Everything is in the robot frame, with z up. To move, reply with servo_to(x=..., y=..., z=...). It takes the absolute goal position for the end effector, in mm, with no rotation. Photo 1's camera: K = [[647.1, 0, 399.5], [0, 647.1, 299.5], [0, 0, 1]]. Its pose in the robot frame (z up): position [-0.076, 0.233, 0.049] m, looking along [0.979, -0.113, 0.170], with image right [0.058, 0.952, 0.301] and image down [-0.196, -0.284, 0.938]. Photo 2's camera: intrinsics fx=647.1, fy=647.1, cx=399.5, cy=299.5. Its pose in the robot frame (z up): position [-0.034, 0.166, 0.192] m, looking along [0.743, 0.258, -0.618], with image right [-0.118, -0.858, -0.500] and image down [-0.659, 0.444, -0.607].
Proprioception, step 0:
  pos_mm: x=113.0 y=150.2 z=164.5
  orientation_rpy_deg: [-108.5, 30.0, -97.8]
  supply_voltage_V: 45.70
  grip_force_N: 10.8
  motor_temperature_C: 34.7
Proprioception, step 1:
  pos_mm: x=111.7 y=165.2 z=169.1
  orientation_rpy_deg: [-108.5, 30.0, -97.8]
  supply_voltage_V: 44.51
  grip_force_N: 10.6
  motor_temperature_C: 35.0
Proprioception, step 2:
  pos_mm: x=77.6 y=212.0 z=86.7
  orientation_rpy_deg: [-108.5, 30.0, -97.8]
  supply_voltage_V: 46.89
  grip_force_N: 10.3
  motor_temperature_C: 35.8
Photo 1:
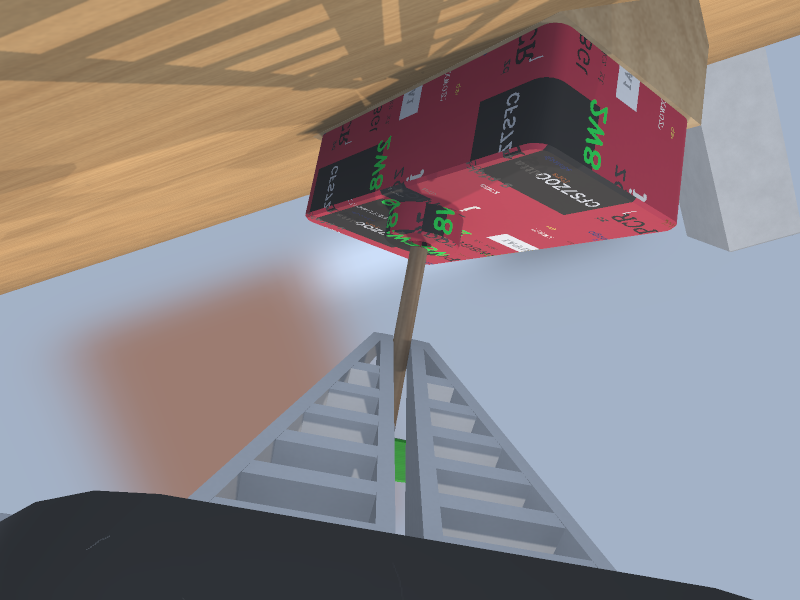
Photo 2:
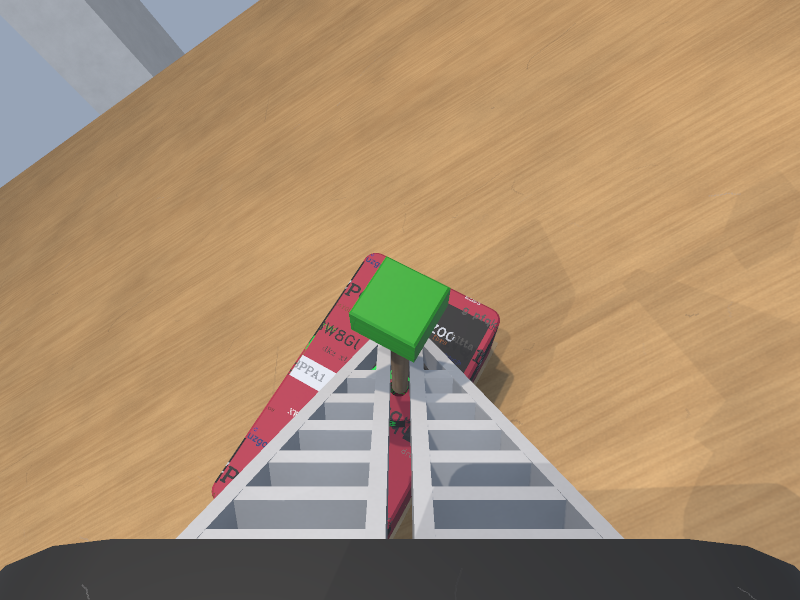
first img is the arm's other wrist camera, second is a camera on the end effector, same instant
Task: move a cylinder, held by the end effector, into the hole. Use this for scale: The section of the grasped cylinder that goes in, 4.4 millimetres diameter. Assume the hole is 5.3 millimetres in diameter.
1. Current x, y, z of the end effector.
x=77.6 y=212.0 z=86.7
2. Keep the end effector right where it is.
servo_to(x=77.6, y=212.0, z=86.7)
